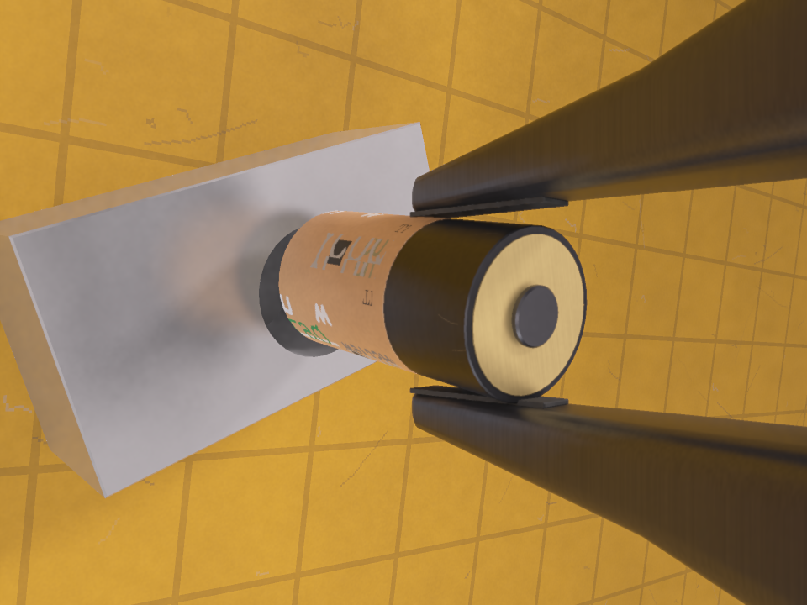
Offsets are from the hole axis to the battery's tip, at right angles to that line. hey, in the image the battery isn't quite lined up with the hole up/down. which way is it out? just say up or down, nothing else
up

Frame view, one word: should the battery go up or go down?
down

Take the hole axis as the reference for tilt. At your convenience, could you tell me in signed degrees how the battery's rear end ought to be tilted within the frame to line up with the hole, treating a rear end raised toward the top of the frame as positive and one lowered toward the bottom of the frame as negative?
+2°

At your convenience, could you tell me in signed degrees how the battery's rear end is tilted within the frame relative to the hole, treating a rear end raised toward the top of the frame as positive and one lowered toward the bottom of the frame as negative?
-2°

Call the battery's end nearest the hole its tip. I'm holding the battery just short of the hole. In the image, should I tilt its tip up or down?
Down

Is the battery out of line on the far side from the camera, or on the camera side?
On the camera side, 2 mm.
